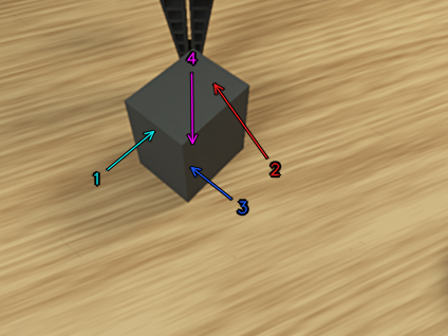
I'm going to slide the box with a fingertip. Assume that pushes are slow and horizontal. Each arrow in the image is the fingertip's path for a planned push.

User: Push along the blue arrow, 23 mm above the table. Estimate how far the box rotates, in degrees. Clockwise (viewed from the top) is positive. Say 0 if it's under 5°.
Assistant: 27
